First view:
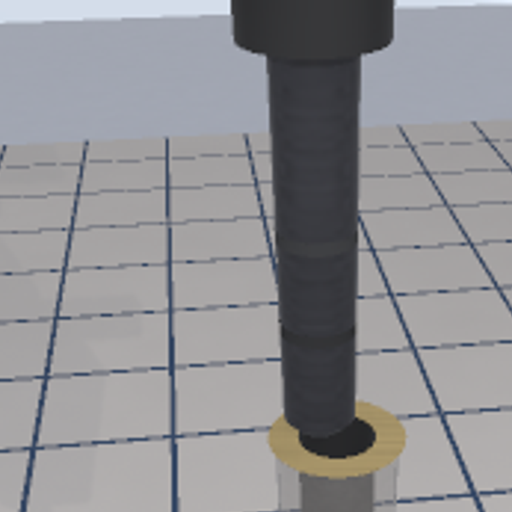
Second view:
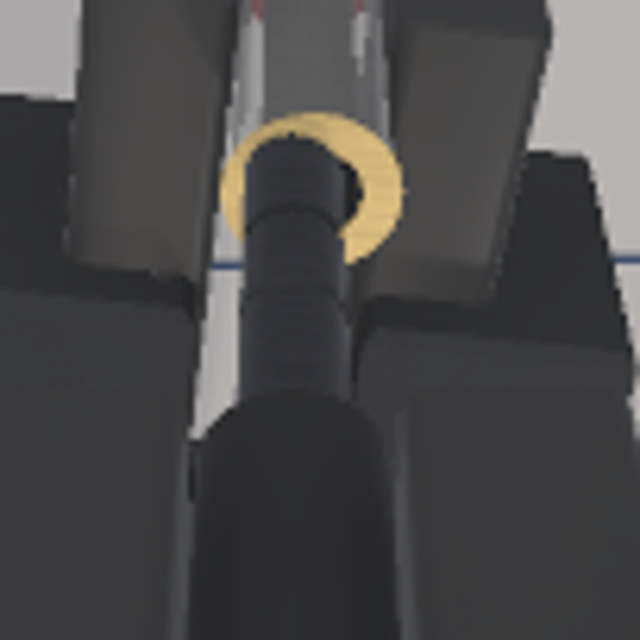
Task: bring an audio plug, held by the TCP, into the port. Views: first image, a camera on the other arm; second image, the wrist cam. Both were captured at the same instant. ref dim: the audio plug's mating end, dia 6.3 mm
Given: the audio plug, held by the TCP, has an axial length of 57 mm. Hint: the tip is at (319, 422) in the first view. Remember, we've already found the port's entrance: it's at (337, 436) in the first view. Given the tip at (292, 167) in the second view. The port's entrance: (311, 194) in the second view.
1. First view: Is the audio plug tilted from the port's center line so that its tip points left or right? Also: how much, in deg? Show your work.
Tip at (319, 422)
30 mm back along its center line: (313, 38)
If it were straight, that would be at (313, 37)
The difference has a component of 0.5 px left
At about 15.1 px/mm, that's 0.5 / 15.1 = 0.0 mm
Its back end leans asin(0.0 / 30) = 0° that way
Final answer: 0 degrees

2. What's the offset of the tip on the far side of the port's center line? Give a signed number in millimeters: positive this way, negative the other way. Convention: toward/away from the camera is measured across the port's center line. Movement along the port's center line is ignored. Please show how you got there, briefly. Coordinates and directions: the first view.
The first view: tip at (319, 422), port at (337, 436)
The second view: tip at (292, 167), port at (311, 194)
Let g be the gap along the axis, d the offset away from the first view's camera, and s the offset to the right in the first view
s ≈ -1.5 mm
In the first view it looks 1.2 mm out along the axis: 0.83 g + 0.56 d + 0.01 s = 1.2
In the second view it looks -1.7 mm out along the axis: 0.54 g - 0.84 d + 0.12 s = -1.7
Solving: g = 0.2 mm, d = 1.9 mm
Final answer: 1.9

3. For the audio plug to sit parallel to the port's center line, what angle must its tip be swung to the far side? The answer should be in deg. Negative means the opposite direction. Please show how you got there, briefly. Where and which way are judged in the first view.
If it were straight, the audio plug would be seen about 57° from end-on
It's seen about 57° from end-on
Its back end leans 57 - 57 = 0°
Final answer: 0
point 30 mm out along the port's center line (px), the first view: (337, 47)
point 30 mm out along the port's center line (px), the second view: (317, 492)
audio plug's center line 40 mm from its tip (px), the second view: (293, 596)
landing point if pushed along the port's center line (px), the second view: (292, 166)
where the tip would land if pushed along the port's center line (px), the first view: (319, 423)
